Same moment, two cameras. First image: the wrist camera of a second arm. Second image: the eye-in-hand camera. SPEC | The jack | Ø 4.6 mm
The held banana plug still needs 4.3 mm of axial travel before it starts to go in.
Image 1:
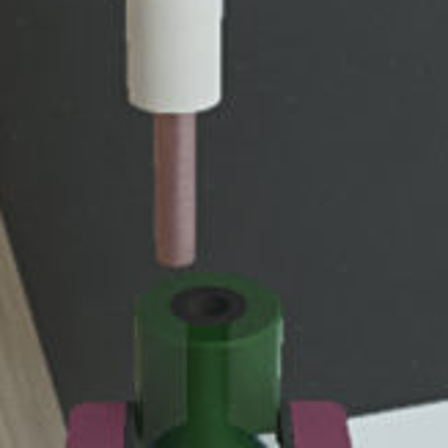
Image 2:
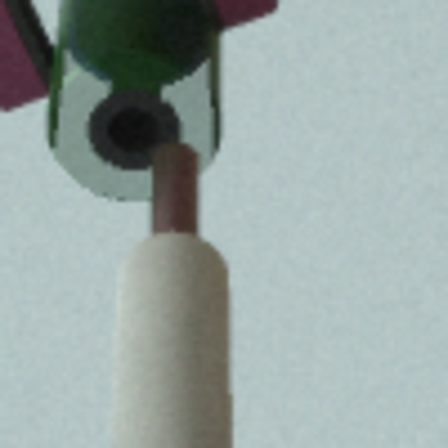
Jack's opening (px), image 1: [208, 305]
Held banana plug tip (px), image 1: [175, 262]
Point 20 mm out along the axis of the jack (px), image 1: [209, 125]
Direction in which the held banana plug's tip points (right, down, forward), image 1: [0.00, 0.86, 0.51]
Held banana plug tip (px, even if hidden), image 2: [175, 157]
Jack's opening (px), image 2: [134, 130]
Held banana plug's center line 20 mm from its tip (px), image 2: [173, 292]
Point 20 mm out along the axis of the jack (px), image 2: [127, 260]
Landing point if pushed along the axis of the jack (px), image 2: [176, 131]
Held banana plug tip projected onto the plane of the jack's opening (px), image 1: [176, 298]
